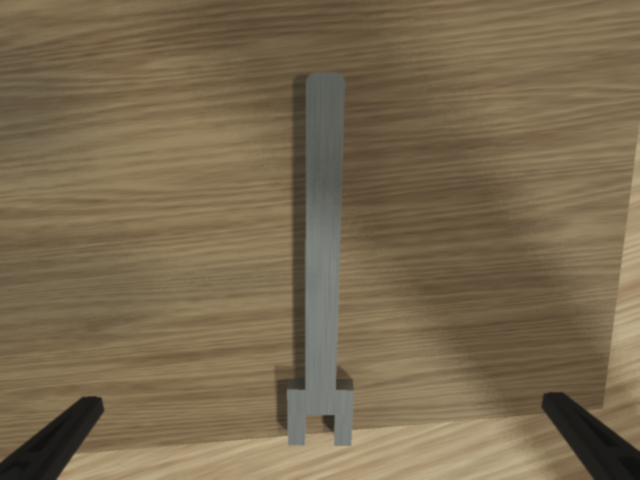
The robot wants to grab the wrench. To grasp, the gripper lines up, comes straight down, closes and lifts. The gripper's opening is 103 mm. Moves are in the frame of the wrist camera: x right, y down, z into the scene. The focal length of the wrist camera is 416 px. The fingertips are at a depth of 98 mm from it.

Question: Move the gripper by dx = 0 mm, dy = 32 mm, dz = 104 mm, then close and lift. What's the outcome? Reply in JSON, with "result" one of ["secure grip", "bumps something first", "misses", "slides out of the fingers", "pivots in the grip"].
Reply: {"result": "secure grip"}

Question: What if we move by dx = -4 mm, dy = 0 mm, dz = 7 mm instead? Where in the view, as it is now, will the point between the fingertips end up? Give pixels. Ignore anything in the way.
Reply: (307, 391)
